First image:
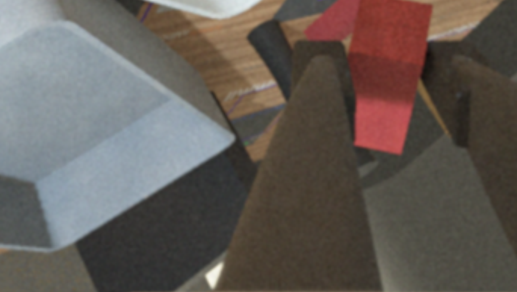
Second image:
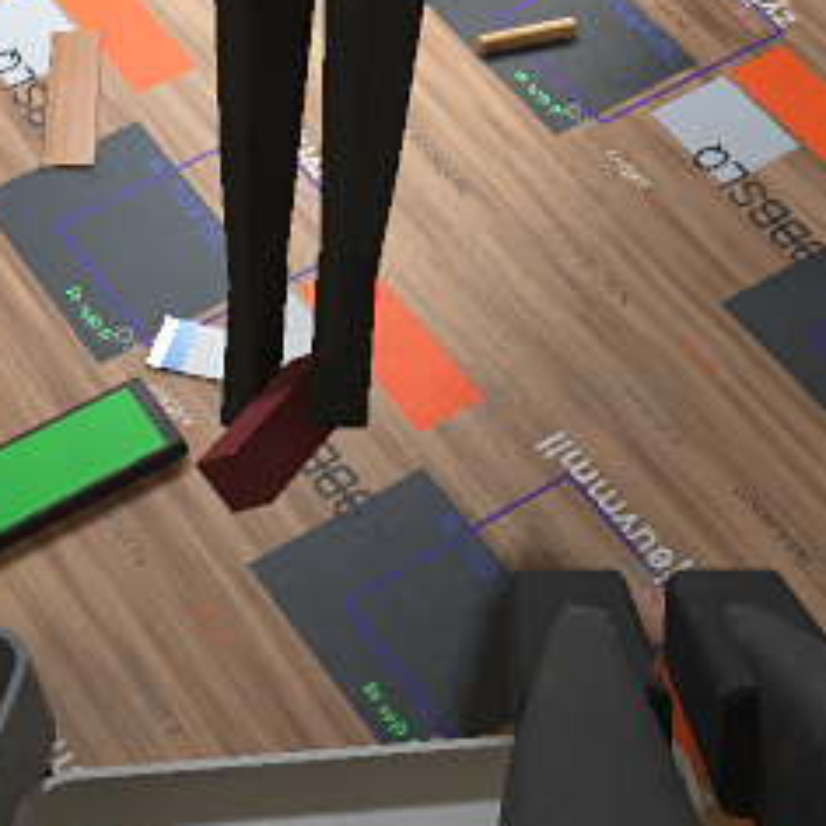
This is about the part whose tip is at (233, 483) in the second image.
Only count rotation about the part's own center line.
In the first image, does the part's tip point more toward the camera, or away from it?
away
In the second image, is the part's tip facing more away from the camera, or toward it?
toward
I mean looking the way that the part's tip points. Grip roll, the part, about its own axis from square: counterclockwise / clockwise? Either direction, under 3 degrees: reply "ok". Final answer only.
clockwise
